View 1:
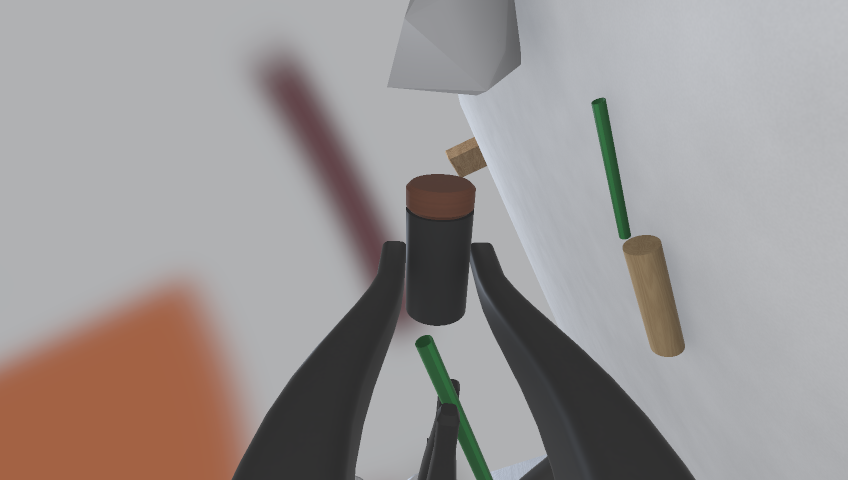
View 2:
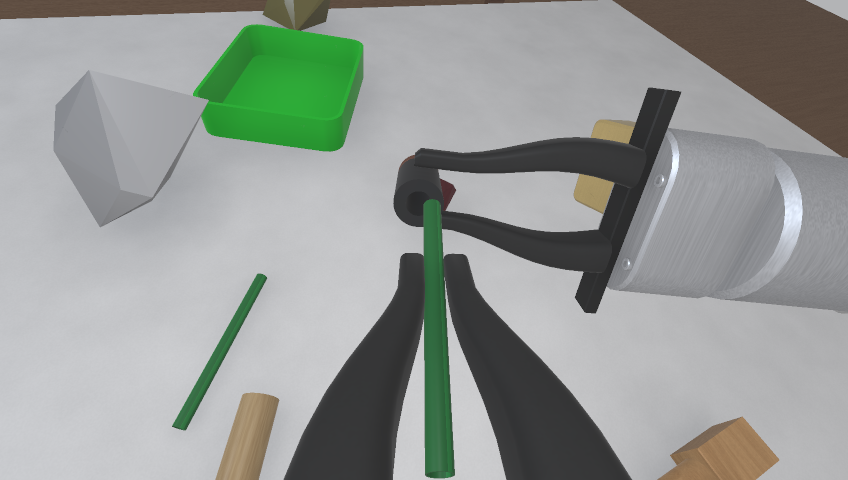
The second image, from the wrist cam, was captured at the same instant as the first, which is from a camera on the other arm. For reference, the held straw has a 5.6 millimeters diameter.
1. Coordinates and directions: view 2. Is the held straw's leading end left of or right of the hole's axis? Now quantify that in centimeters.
0.45 cm right
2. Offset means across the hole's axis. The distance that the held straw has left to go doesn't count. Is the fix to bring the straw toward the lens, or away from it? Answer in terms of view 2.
Away from the lens, 2.6 mm.
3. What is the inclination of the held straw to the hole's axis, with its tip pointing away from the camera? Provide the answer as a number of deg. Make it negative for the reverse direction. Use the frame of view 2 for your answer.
-21
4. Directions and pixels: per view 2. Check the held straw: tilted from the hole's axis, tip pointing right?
Yes
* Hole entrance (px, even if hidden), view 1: [435, 306]
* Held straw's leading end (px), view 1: [423, 341]
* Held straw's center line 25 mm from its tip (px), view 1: [449, 400]
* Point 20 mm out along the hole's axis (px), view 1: [433, 358]
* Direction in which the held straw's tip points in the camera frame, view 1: [-0.33, -0.86, -0.38]
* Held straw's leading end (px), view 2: [432, 205]
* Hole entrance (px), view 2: [418, 203]
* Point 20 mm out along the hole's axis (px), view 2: [418, 226]
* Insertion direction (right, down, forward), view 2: [-0.01, -0.43, 0.90]
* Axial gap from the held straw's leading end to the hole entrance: 0.97 cm
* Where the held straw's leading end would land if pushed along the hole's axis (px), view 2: [431, 196]
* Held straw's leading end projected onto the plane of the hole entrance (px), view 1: [424, 314]
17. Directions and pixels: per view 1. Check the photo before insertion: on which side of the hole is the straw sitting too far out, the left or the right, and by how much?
The left, 3.1 mm
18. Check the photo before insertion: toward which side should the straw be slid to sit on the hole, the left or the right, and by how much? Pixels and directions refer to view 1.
The right, 3.1 mm
